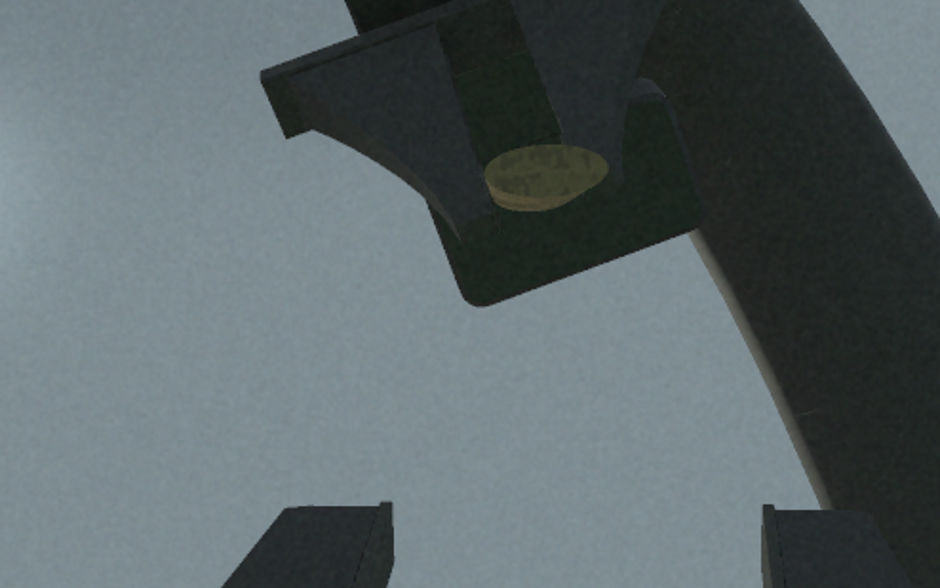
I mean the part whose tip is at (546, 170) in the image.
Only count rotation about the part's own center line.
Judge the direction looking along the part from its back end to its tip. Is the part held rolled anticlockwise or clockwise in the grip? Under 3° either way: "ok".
anticlockwise

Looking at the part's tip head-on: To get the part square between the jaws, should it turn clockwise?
no
